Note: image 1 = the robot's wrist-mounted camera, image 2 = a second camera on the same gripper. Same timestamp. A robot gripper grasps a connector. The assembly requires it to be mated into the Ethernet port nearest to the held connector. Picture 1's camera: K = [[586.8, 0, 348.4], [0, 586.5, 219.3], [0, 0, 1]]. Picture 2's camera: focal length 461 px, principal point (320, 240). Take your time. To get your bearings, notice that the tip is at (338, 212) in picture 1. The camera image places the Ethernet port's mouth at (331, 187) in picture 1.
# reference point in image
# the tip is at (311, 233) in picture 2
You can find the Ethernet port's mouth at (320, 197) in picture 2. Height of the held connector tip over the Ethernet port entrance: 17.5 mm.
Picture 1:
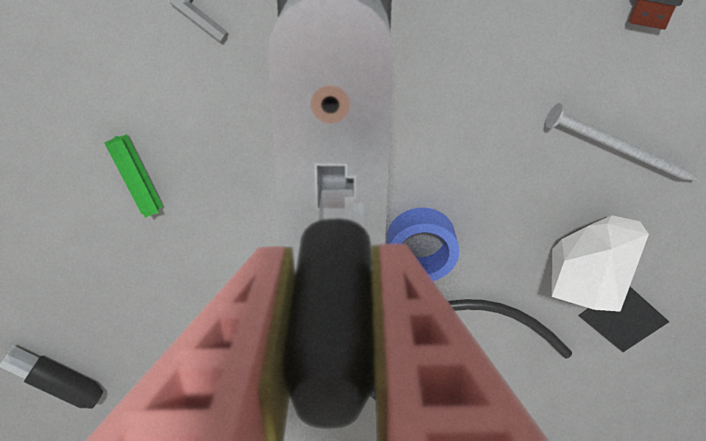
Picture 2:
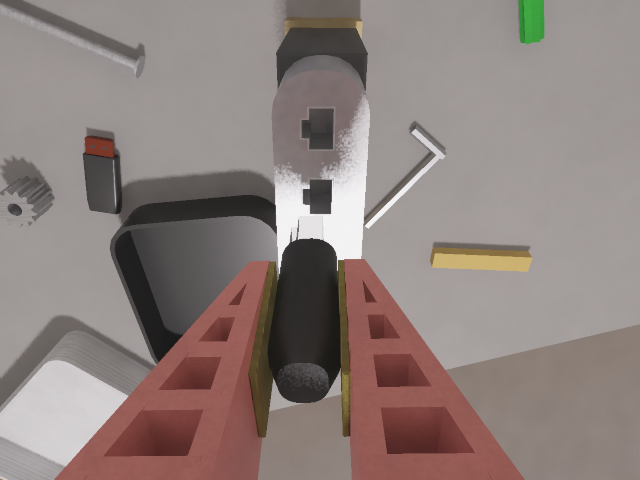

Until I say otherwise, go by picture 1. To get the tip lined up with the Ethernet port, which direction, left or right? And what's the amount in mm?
2.1 mm left
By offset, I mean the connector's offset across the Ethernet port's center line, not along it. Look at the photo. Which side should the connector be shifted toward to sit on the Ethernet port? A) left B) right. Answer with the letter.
A
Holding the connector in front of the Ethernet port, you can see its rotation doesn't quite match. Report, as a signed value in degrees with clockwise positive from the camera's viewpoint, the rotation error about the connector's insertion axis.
-2 degrees
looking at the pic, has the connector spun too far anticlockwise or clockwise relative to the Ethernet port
anticlockwise
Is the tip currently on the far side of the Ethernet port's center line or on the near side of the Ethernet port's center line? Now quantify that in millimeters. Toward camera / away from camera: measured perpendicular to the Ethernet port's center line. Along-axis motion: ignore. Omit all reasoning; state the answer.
3.1 mm to the near side
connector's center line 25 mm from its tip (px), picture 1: (334, 281)
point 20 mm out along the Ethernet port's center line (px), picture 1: (327, 229)
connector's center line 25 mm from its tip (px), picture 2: (308, 287)
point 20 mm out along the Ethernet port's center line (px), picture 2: (319, 229)
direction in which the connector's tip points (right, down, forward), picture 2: [0.01, -0.51, 0.86]
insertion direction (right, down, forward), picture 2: [0.01, -0.51, 0.86]
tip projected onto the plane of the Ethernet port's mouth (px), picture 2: (313, 205)
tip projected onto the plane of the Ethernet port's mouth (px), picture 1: (340, 176)
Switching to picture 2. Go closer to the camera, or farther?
Closer.
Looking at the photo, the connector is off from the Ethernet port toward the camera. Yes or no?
No
